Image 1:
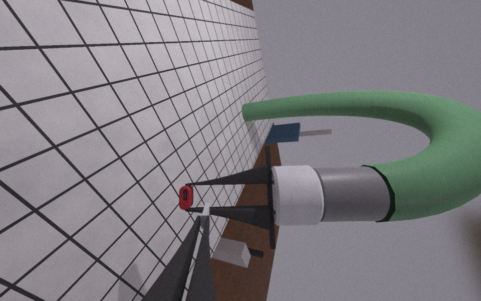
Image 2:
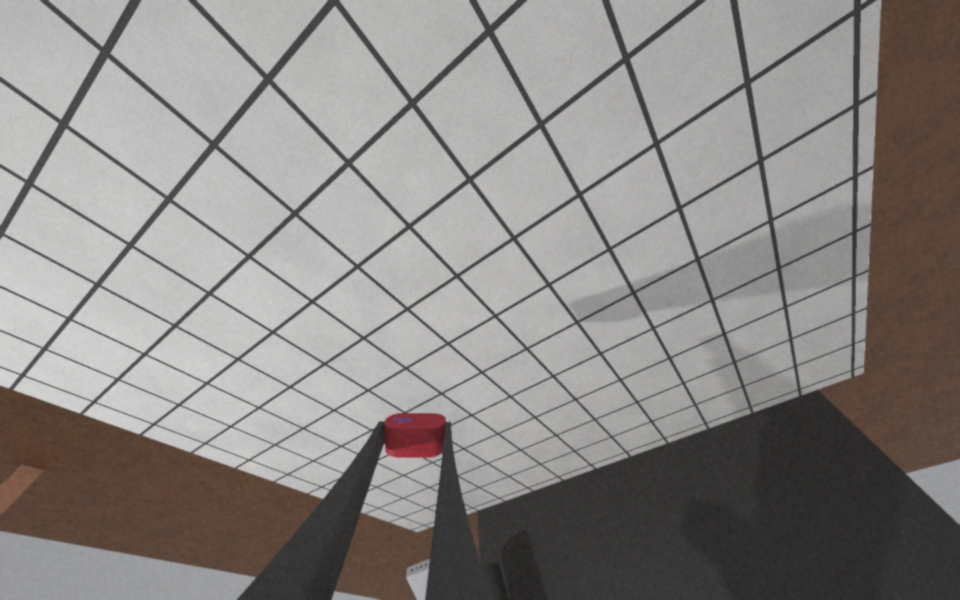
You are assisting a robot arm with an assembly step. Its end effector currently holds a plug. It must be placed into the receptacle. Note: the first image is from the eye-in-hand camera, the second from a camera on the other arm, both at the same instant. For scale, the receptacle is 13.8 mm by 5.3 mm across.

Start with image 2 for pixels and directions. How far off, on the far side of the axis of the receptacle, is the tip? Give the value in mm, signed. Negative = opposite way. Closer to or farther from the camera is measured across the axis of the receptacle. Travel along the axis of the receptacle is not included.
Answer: -34
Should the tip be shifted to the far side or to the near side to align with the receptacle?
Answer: far side
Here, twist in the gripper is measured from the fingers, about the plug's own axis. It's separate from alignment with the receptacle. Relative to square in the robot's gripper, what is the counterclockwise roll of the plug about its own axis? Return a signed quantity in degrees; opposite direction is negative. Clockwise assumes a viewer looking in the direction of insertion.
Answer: 0.0
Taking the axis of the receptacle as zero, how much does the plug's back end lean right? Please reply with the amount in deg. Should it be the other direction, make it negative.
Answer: 21.7
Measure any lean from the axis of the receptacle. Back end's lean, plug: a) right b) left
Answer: a
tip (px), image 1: (207, 208)
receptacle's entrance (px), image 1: (184, 195)
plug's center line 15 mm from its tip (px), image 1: (205, 216)
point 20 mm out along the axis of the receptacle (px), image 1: (179, 197)
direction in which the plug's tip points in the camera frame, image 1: [-0.05, -0.25, 0.97]
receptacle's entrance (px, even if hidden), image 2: (408, 451)
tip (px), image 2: (421, 566)
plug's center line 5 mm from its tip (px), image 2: (425, 575)
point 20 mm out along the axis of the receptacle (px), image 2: (409, 487)
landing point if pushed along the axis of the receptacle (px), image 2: (420, 502)
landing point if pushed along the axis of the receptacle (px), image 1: (210, 202)
